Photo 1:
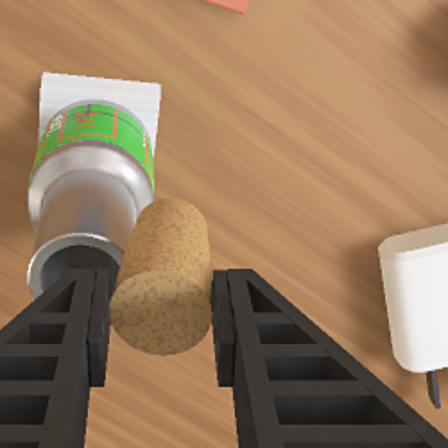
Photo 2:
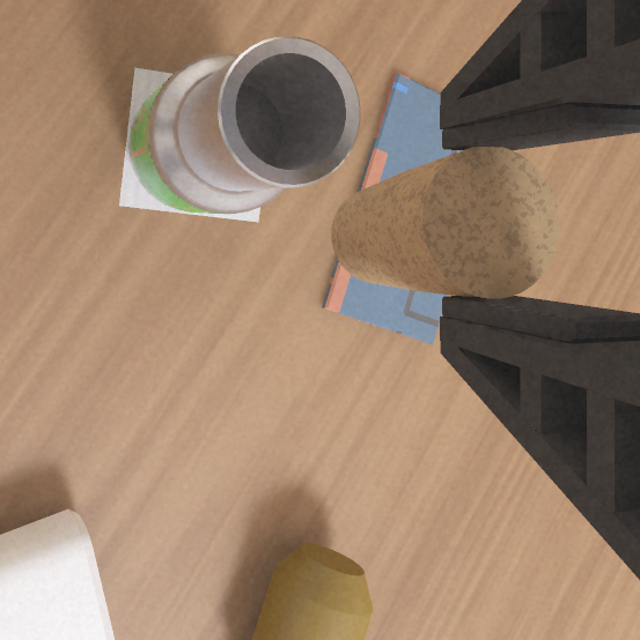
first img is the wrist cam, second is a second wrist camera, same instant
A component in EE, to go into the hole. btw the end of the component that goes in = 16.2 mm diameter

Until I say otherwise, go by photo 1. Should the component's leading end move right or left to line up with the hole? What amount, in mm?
Left, 18 mm
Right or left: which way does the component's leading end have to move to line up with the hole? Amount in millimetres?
Left, 18 mm
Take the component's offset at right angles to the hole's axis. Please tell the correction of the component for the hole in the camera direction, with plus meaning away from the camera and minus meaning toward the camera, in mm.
+14 mm
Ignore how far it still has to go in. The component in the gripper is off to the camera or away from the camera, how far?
To the camera, 14 mm.
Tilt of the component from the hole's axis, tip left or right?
Right
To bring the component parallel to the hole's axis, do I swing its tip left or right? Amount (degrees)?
Left, 6°
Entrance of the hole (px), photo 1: [81, 280]
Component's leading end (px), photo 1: [171, 230]
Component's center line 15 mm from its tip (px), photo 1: [165, 271]
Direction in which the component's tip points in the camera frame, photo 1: [0.07, -0.51, 0.86]
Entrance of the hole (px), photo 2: [291, 111]
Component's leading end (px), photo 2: [375, 235]
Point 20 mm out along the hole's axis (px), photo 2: [349, 91]
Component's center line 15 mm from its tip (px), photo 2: [428, 229]
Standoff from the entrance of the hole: 2 mm
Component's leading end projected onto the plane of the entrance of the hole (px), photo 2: [370, 235]
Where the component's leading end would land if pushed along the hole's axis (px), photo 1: [170, 225]
